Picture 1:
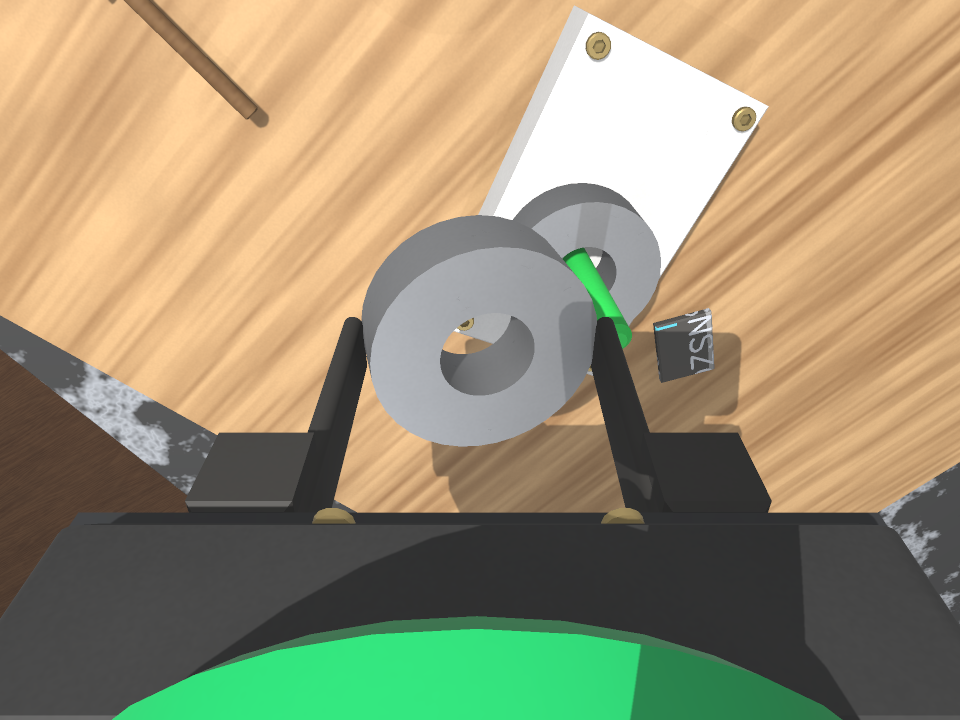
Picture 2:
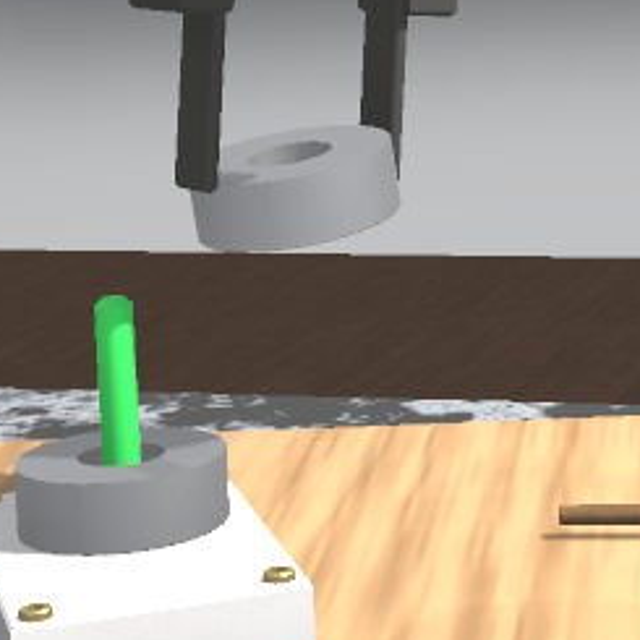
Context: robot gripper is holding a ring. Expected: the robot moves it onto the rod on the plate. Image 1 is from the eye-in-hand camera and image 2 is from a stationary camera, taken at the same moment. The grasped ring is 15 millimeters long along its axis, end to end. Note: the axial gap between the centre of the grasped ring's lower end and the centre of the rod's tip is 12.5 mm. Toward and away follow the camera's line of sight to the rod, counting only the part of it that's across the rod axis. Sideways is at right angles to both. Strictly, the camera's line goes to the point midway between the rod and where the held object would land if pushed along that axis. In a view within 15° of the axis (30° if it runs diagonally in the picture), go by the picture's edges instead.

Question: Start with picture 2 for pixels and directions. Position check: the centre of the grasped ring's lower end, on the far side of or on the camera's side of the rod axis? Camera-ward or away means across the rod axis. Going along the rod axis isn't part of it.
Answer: Far side
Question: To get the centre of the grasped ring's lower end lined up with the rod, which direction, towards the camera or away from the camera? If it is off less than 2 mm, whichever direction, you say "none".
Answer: Towards
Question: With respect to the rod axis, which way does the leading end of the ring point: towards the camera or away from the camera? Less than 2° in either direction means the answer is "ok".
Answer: Away
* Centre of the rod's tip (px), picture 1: (618, 341)
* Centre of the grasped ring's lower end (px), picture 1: (468, 316)
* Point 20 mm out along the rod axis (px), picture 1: (643, 390)
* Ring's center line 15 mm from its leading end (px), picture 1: (487, 355)
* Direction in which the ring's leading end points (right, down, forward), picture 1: [-0.25, -0.54, 0.80]
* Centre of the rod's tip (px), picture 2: (113, 297)
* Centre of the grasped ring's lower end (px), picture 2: (300, 220)
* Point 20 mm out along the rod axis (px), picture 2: (108, 205)
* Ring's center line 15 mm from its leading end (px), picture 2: (289, 154)
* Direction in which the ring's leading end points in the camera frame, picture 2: [0.13, 0.98, 0.17]
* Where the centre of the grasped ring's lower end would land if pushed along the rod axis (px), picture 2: (302, 276)
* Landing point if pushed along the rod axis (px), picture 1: (463, 288)
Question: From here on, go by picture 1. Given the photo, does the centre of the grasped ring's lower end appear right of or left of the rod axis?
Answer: Left
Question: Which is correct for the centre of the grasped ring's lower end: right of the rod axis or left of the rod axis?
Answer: Left
